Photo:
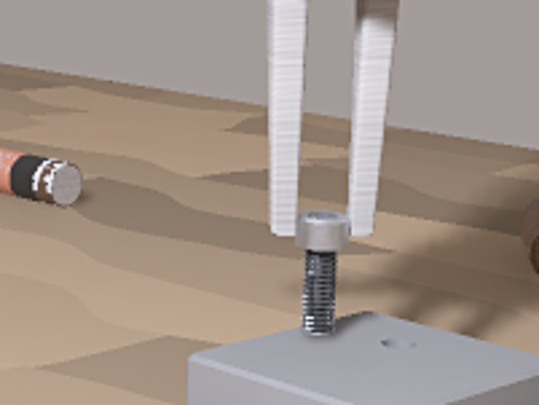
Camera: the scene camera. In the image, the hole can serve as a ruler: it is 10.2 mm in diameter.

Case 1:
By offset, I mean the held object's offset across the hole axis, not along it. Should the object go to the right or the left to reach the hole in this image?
The right
